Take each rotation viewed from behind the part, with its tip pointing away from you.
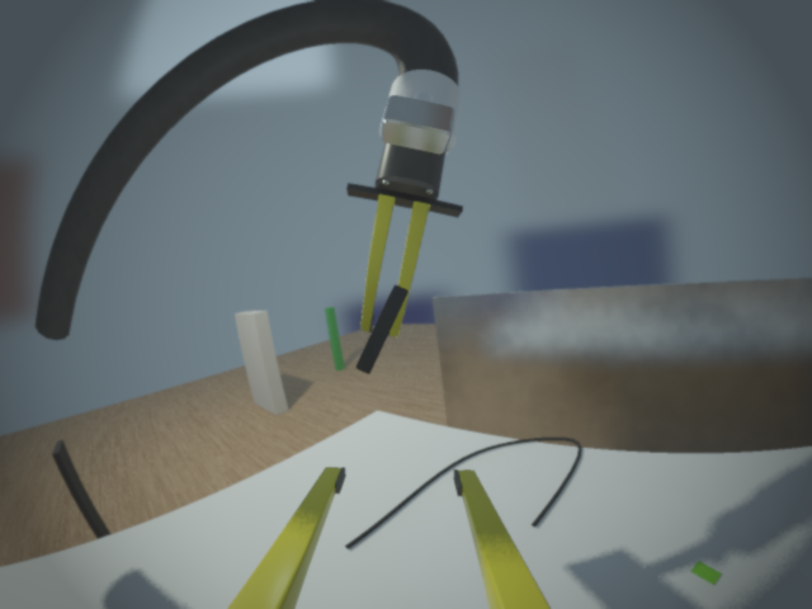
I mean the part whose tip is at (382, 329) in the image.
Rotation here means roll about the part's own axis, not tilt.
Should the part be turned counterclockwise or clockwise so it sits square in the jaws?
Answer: clockwise
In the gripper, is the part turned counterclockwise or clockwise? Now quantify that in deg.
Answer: counterclockwise, 15°
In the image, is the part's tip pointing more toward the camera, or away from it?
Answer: toward
